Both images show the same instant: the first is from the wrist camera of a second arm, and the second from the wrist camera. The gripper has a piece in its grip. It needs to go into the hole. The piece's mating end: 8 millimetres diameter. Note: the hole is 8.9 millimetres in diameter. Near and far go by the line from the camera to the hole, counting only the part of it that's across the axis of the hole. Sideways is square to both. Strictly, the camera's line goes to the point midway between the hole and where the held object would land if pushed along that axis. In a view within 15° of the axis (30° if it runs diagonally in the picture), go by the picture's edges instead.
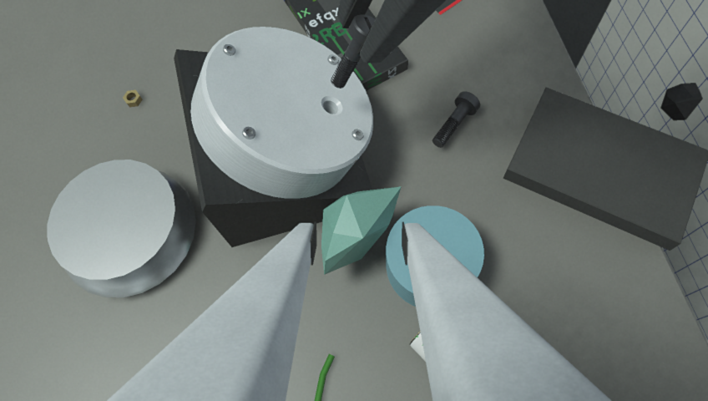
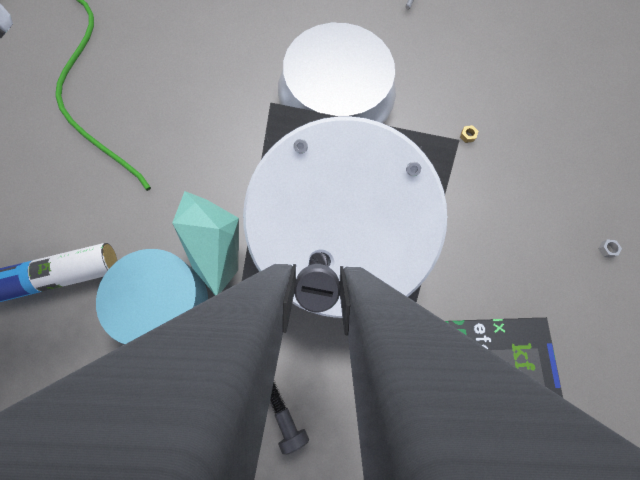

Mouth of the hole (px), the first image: (331, 105)
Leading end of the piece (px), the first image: (337, 82)
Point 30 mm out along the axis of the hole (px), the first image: (356, 68)
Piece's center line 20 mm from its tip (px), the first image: (353, 53)
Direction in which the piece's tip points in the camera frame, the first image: [-0.41, 0.54, 0.74]
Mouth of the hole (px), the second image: (321, 262)
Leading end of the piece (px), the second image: (318, 261)
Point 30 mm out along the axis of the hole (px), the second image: (315, 282)
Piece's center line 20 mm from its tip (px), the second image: (317, 275)
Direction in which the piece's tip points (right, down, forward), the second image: [0.01, -0.21, 0.98]
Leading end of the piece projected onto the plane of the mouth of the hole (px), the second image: (321, 250)
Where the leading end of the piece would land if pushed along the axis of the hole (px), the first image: (322, 106)
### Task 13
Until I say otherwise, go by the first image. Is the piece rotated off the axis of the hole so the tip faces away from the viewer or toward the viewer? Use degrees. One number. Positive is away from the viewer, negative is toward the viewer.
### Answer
-3
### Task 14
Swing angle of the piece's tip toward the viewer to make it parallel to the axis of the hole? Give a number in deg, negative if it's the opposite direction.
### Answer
-3
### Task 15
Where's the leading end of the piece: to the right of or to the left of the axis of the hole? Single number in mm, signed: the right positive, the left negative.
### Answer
-4
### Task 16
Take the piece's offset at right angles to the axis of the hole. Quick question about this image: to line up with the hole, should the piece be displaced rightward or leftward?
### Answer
It should be displaced rightward.
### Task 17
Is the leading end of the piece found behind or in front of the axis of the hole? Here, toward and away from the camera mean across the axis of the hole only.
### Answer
In front
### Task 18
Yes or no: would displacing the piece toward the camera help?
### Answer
No
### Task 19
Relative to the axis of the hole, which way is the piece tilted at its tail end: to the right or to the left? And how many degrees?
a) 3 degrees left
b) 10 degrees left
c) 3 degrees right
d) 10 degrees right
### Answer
a
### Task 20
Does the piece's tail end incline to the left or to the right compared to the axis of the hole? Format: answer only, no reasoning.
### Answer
Left
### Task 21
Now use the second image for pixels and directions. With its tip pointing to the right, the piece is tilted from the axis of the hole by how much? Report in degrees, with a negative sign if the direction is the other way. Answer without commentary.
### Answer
-4
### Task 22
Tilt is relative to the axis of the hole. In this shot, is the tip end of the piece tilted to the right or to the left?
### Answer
It's tilted to the left.
